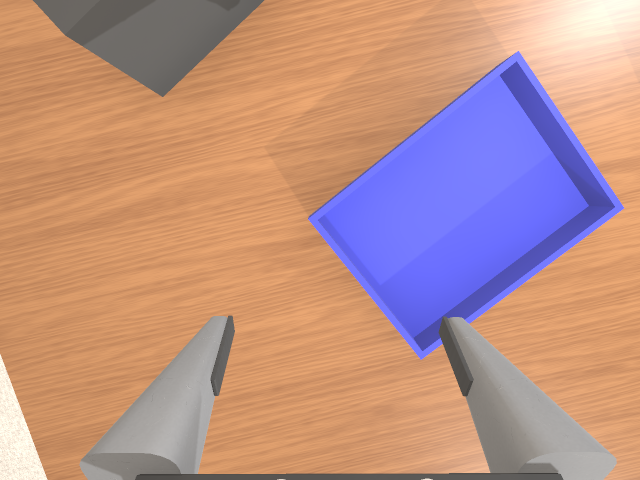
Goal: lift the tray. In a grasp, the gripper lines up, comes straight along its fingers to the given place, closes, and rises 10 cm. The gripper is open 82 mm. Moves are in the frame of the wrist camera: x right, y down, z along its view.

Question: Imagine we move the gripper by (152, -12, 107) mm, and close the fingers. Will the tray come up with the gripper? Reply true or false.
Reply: false

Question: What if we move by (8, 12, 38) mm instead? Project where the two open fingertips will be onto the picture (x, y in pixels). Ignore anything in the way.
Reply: (268, 329) and (430, 330)

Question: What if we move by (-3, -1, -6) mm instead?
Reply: (222, 325) and (438, 326)

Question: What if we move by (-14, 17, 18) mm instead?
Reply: (212, 352) and (395, 352)
